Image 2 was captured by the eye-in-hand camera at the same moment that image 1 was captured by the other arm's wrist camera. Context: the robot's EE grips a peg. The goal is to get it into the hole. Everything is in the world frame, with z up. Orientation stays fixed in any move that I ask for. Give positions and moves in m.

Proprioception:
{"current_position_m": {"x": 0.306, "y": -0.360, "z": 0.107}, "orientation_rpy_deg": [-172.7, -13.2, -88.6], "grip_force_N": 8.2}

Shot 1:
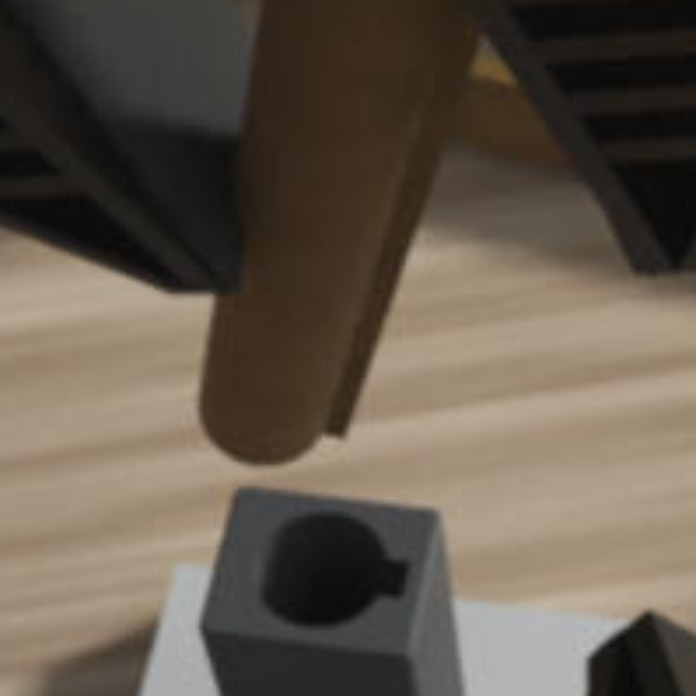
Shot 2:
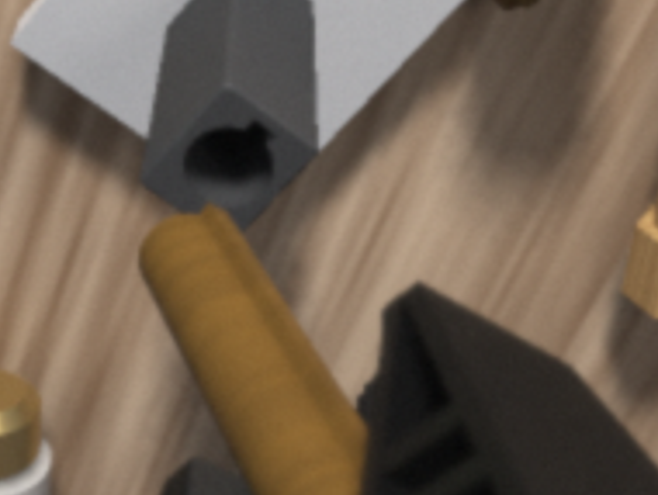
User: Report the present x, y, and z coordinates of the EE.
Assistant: {"x": 0.306, "y": -0.360, "z": 0.107}
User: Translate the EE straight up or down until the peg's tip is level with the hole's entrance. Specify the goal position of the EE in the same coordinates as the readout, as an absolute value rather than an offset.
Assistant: {"x": 0.306, "y": -0.360, "z": 0.089}
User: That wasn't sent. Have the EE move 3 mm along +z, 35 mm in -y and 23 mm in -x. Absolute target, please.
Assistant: {"x": 0.283, "y": -0.395, "z": 0.110}
